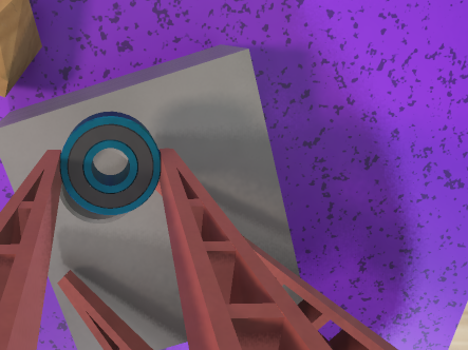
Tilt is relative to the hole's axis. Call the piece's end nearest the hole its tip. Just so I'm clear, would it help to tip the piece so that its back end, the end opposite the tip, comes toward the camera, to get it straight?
No
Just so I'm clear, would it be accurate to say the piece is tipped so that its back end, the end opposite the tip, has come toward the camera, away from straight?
Yes
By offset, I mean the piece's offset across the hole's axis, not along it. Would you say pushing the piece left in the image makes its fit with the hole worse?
No
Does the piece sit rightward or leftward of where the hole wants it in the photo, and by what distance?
Rightward, 3.2 mm
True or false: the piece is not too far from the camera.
True
